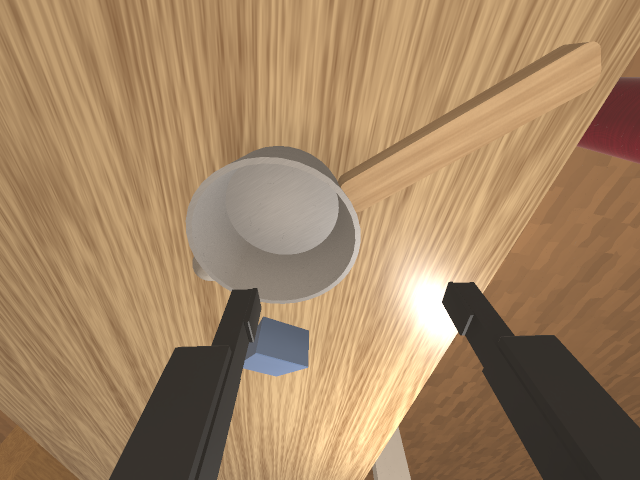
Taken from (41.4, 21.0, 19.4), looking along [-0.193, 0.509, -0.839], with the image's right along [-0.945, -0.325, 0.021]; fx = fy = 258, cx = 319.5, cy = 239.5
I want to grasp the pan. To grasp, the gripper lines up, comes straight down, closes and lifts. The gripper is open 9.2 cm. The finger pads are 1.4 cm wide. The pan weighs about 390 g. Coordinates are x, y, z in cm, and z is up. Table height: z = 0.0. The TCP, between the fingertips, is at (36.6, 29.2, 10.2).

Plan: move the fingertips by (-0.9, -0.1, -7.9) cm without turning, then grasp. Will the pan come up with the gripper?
Yes.

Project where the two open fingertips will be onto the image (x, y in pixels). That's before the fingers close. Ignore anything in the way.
(289, 223) and (410, 219)

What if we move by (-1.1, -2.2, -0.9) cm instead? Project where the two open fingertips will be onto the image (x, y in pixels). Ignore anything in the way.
(295, 258) and (480, 253)

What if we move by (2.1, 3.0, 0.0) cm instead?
(210, 326) and (381, 321)

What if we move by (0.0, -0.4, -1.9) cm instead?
(267, 266) and (434, 261)

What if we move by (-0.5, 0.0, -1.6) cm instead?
(273, 278) and (439, 273)

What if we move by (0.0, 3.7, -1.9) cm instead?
(252, 315) and (398, 311)

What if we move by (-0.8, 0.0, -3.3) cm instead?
(282, 261) and (433, 257)

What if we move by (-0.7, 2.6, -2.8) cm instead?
(269, 296) and (412, 292)

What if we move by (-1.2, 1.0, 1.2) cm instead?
(275, 335) and (463, 329)
